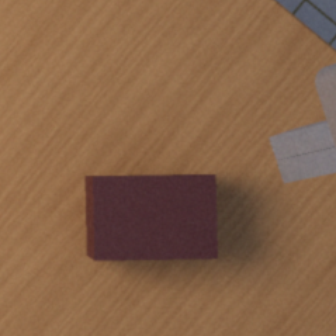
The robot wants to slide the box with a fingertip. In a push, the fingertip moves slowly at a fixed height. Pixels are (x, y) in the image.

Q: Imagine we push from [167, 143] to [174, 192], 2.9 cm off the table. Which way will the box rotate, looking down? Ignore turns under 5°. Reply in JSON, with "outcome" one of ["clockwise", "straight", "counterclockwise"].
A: {"outcome": "clockwise"}
